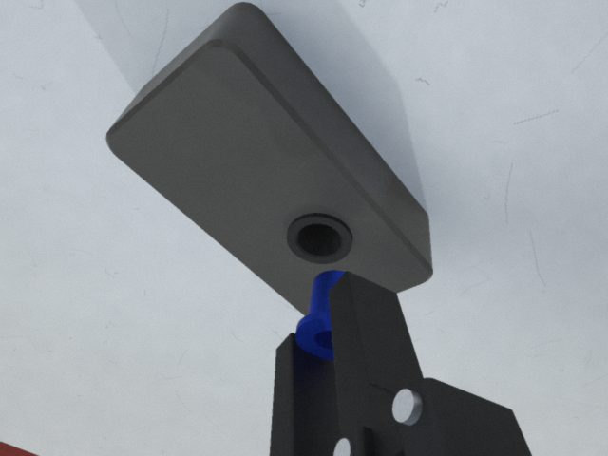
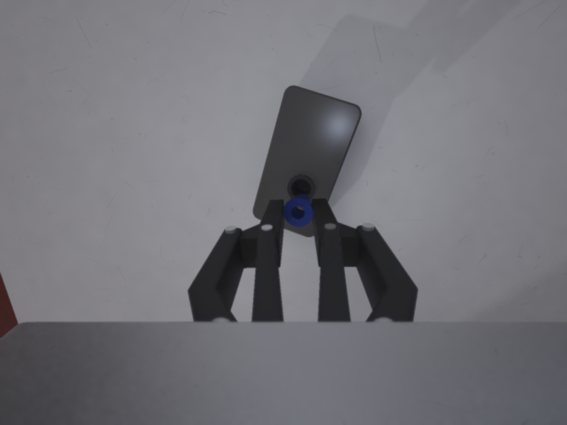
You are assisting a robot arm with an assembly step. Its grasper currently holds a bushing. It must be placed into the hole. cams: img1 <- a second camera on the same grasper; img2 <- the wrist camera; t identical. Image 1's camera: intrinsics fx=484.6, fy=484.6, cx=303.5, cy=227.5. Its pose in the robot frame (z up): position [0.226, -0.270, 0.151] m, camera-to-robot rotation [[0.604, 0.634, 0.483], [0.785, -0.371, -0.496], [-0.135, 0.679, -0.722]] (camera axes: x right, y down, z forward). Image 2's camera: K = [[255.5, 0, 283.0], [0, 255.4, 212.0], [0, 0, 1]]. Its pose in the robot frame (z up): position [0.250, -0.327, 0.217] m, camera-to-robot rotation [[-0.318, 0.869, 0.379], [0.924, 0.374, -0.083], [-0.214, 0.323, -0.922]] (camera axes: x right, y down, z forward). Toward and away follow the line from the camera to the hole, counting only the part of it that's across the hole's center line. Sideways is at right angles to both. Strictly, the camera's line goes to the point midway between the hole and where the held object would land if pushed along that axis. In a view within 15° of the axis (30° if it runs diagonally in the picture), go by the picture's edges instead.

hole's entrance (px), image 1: [319, 241]
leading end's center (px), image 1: [336, 286]
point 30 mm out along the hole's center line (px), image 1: [304, 330]
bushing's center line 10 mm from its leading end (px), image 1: [333, 317]
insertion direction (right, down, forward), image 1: [0.14, -0.68, 0.72]
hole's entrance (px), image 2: [301, 189]
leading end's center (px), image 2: [302, 204]
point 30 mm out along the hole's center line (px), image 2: [292, 202]
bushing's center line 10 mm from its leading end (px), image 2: [299, 209]
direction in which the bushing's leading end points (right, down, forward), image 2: [0.21, -0.32, 0.92]
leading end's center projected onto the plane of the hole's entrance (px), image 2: [305, 197]
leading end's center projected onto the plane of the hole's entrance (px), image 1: [341, 244]
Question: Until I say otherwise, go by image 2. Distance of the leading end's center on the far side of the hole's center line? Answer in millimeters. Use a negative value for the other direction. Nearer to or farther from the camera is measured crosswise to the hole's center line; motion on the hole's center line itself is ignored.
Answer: 3.3
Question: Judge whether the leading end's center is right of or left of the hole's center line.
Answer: right
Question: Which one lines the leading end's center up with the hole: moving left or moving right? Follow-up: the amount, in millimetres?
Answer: 5.3 mm left
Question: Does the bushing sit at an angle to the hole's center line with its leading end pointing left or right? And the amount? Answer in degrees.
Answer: 0°
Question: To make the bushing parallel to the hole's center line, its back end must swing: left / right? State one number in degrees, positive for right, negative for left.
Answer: 0
